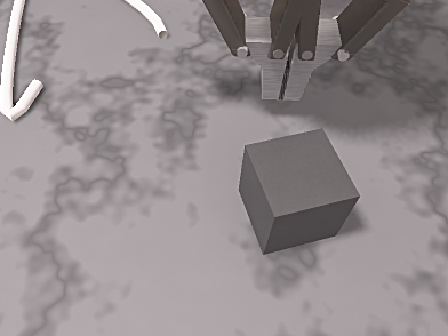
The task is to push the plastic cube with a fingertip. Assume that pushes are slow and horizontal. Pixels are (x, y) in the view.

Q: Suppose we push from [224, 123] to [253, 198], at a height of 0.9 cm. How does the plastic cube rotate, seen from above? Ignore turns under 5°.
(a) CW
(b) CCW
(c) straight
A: b
